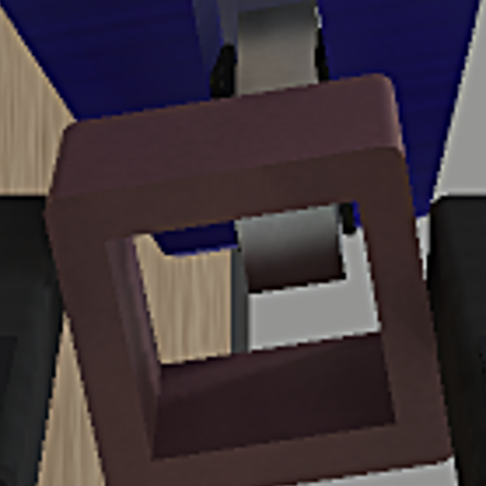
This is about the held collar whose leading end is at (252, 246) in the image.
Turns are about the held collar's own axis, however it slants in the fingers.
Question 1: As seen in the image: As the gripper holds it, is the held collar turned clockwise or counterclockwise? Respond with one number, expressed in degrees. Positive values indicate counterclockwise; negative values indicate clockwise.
10
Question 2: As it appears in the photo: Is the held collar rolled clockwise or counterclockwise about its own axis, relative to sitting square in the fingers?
counterclockwise
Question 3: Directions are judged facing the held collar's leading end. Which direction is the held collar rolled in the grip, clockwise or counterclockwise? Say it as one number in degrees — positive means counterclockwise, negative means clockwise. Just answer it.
-10
